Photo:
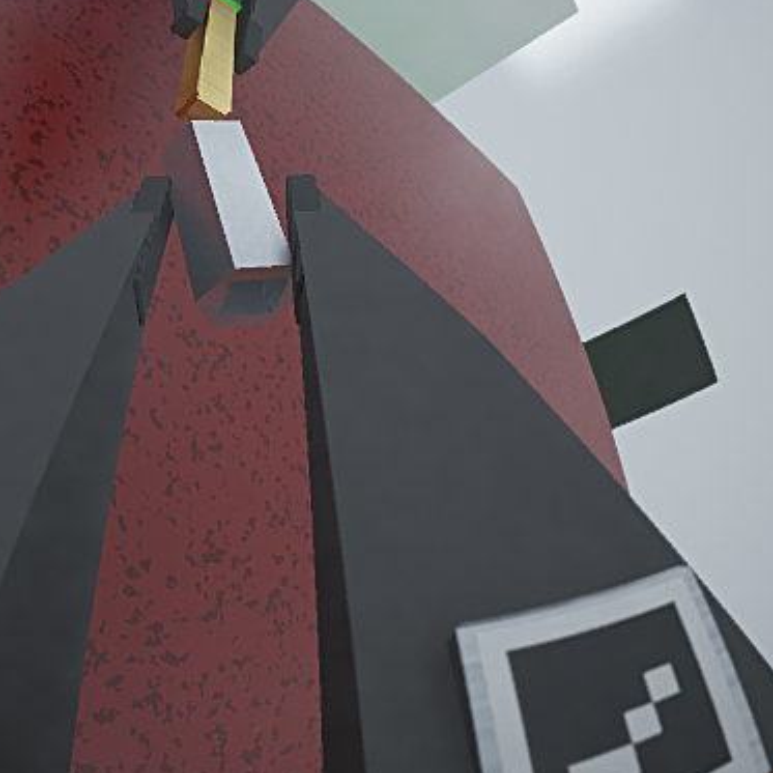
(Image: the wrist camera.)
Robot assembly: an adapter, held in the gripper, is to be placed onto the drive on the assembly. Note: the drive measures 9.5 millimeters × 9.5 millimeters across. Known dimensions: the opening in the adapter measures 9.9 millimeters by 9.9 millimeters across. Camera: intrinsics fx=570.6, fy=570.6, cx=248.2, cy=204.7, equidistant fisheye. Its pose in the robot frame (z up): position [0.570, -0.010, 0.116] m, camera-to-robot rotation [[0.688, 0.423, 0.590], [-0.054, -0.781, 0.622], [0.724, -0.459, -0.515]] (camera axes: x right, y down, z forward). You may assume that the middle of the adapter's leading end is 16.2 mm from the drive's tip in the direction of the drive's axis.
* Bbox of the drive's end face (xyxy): [178, 96, 227, 134]

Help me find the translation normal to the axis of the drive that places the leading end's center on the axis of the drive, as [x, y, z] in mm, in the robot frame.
[0.9, -0.1, -4.1]

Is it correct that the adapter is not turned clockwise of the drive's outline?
Yes

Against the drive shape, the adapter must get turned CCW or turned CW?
CW
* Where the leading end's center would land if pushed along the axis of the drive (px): (212, 103)
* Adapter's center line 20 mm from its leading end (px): (230, 226)

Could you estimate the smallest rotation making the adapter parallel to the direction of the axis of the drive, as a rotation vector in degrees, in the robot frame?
[10, -1, -11]

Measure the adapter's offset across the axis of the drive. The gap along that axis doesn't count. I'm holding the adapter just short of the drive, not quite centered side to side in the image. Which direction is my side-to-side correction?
Leftward.

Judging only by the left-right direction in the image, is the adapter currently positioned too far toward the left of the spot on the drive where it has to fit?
No
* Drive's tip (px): (202, 116)
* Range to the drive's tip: 12.9 cm
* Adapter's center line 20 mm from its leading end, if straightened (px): (201, 228)
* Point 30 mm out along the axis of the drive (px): (192, 215)
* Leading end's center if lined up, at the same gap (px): (197, 165)

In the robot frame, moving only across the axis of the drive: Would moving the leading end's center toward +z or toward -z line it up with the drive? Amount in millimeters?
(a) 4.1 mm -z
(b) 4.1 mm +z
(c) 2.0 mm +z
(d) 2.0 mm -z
a

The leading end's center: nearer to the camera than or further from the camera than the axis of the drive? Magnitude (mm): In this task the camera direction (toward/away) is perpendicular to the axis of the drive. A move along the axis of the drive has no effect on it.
3.8 mm nearer
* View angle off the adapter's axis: 43 deg

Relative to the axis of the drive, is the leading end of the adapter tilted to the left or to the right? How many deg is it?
15 deg left

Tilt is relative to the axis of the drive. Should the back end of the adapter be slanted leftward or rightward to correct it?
It should be slanted leftward.
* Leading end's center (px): (207, 152)
